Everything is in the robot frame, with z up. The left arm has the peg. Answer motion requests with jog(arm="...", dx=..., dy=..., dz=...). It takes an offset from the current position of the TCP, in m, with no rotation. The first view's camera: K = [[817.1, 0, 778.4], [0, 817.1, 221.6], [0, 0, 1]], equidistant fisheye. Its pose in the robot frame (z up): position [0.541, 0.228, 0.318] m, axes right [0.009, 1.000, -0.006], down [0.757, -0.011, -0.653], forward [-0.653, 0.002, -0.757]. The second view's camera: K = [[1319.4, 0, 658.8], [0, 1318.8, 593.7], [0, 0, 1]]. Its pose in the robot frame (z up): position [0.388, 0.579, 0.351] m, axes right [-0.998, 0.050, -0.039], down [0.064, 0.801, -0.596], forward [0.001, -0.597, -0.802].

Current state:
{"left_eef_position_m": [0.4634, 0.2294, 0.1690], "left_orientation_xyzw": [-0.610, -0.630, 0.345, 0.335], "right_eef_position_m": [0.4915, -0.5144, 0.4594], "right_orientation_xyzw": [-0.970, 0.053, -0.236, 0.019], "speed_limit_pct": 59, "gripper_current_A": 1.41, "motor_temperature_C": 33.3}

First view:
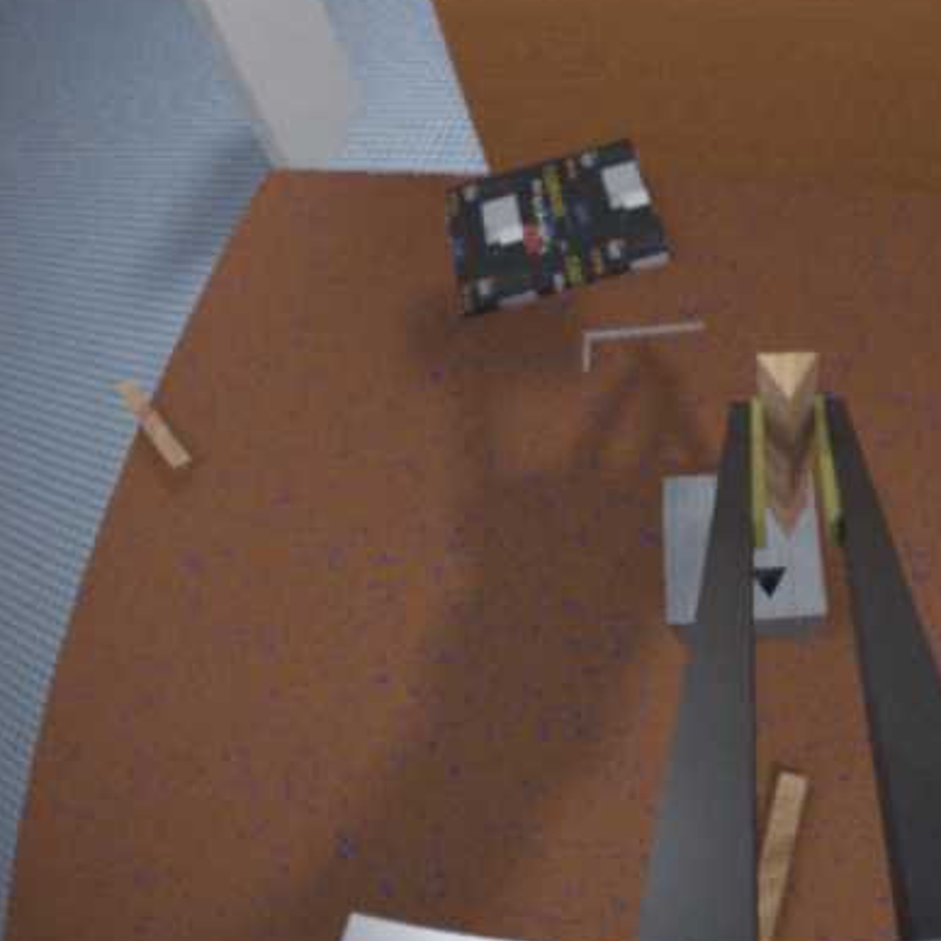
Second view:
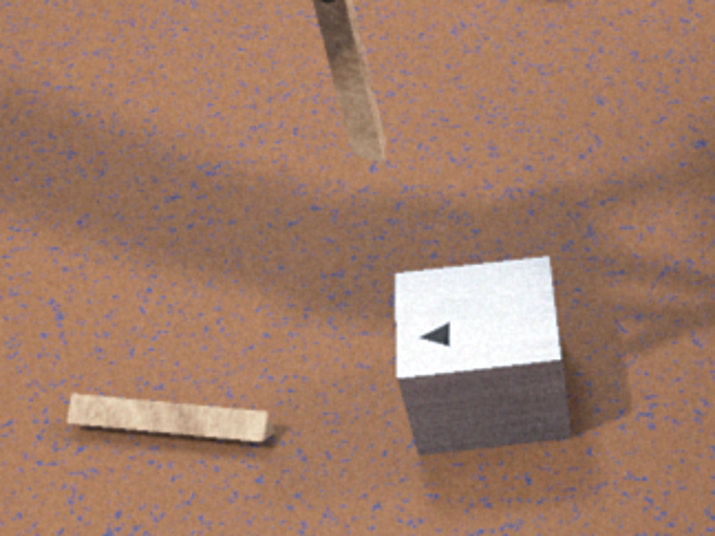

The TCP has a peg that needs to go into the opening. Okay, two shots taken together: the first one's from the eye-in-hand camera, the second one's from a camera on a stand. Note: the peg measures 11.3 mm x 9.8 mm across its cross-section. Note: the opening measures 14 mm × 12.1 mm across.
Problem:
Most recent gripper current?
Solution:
1.41 A

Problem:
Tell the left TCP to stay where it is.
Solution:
jog(arm="left", dx=0.0000, dy=0.0000, dz=0.0000)
